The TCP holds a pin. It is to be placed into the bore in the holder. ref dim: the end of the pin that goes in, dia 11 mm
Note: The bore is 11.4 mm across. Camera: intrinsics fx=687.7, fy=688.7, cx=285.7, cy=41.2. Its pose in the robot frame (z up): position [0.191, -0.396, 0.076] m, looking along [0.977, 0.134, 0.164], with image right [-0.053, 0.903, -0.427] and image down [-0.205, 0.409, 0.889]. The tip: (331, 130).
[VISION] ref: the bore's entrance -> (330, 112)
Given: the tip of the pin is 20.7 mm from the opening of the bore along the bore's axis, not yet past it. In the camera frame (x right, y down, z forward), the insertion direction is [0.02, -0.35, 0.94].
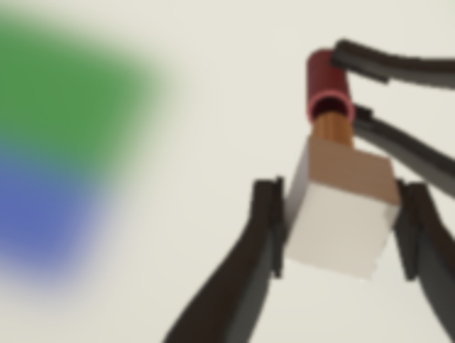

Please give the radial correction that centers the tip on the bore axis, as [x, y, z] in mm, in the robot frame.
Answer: [0.7, 2.7, 4.3]
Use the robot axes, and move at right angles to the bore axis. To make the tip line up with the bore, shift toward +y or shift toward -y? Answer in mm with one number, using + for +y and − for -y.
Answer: +2.7
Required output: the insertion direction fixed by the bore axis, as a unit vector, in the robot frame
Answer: [0.99, 0.00, -0.16]
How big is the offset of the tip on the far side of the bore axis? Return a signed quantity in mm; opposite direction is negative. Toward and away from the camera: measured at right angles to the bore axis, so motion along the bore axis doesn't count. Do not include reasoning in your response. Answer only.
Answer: -5.1
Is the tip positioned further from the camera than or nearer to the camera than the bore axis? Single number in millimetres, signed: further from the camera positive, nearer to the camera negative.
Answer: -5.1
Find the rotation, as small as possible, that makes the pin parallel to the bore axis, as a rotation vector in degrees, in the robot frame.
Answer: [0, 1, -1]
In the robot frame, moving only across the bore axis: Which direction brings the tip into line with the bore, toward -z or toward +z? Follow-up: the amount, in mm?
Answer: 4.3 mm +z
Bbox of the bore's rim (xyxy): [311, 95, 349, 129]
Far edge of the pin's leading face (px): (333, 144)
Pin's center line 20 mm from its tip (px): (334, 168)
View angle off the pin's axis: 27°
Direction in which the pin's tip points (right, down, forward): [0.02, -0.33, 0.94]
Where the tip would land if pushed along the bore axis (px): (328, 97)
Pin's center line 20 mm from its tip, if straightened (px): (335, 169)
